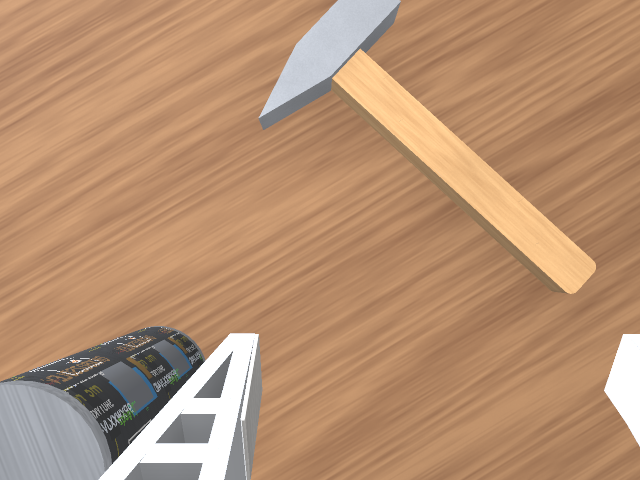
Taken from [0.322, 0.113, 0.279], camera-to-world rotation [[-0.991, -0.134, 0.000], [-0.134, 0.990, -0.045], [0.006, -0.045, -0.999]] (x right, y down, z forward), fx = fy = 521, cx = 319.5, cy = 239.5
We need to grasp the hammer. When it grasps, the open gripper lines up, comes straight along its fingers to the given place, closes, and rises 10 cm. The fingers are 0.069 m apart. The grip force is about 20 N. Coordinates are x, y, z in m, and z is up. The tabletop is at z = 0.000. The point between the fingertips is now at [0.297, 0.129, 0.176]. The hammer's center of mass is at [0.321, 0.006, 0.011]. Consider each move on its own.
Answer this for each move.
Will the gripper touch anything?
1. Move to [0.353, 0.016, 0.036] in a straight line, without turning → No
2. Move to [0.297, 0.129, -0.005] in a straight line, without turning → Yes
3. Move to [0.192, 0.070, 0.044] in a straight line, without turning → No
